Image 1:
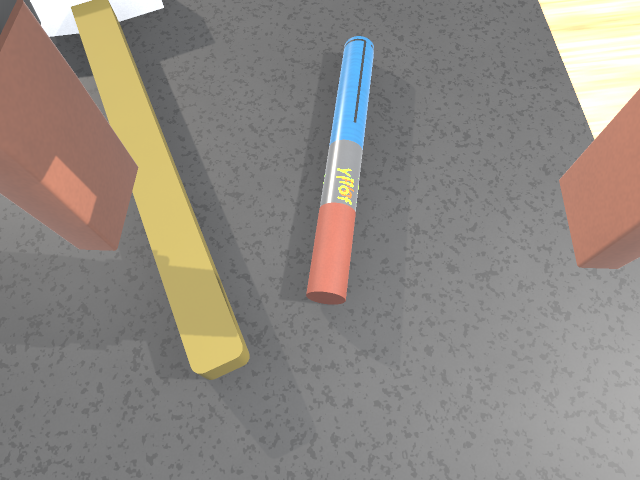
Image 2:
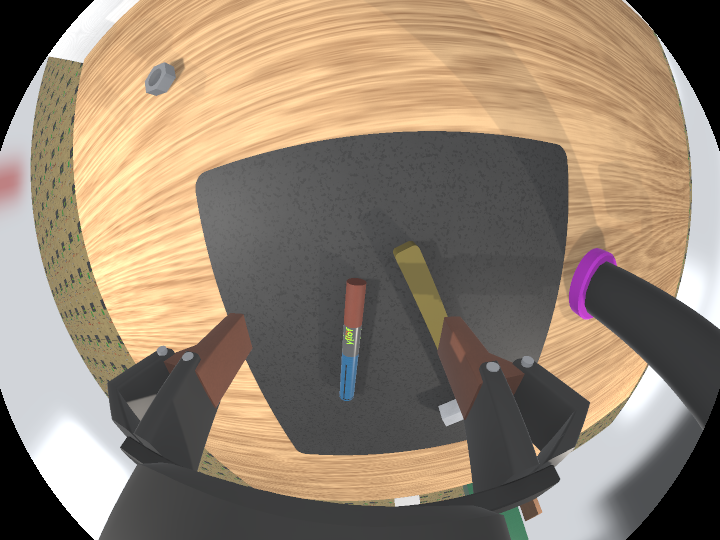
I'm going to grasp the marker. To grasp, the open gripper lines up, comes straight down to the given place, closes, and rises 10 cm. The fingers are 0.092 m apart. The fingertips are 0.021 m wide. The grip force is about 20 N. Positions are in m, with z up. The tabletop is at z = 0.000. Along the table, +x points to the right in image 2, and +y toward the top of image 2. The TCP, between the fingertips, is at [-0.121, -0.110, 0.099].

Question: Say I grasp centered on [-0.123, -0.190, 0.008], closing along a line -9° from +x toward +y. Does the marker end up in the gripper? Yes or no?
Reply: Yes
